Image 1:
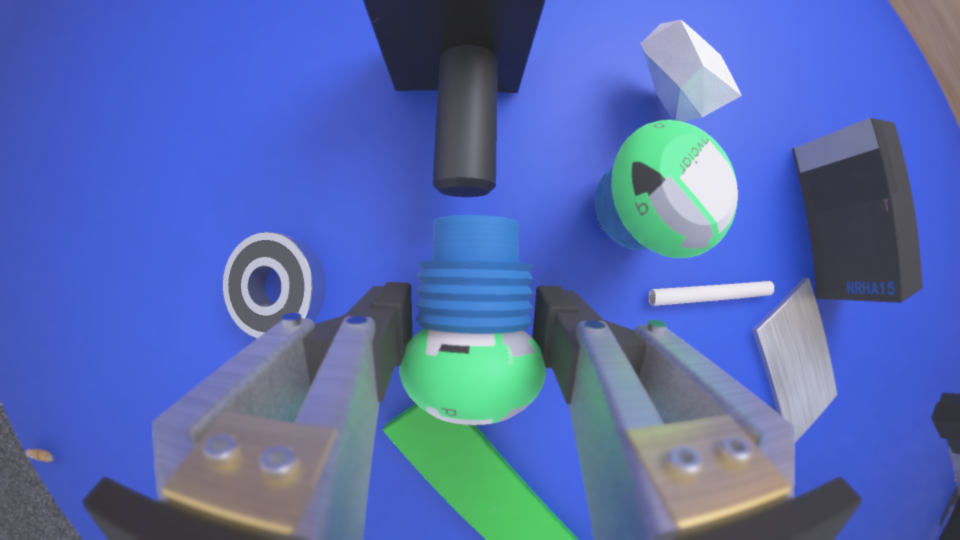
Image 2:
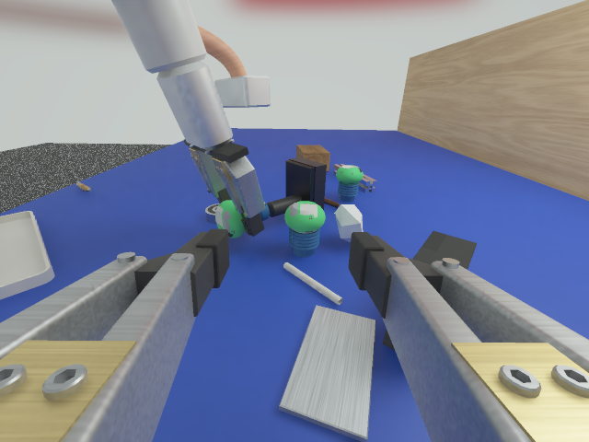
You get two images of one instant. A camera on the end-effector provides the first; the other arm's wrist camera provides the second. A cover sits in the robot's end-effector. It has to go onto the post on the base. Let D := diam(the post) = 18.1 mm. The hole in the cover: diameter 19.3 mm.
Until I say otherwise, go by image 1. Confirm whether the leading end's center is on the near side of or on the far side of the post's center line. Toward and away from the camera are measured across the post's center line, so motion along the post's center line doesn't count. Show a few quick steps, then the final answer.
Image 1: leading end at [476, 222], post at [464, 192]
Image 2: leading end at [263, 209], post at [268, 210]
Let g be the gap along the axis, d the offset away from image 1's camera, and s the offset to the right in image 1
s ≈ 3.5 mm
In image 1 it looks 8.0 mm out along the axis: 0.97 g + 0.22 d = 8.0
In image 2 it looks -2.3 mm across the axis (down is positive): 0.89 d + 0.46 s = -2.3
Solving: g = 9.2 mm, d = -4.4 mm
Answer: near side
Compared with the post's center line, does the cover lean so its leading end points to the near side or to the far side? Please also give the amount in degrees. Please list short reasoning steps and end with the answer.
If it were straight, the cover would be seen about 82° from end-on
It's seen about 82° from end-on
Its rear end leans 82 - 82 = 0°
Answer: 0°
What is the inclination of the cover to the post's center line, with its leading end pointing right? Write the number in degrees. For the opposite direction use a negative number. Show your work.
Leading end at [476, 222]
50 mm back along its center line: [472, 403]
If it were straight, that would be at [472, 403]
The difference has a component of 0.0 px left
At about 3.61 px/mm, that's 0.0 / 3.61 = 0.0 mm
Its rear end leans asin(0.0 / 50) = 0° that way
Answer: 0
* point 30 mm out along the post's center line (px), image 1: [461, 298]
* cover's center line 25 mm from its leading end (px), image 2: [243, 215]
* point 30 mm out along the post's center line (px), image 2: [246, 217]
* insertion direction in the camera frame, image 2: [0.77, -0.27, 0.58]
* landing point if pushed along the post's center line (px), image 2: [270, 207]
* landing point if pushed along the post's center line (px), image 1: [476, 188]
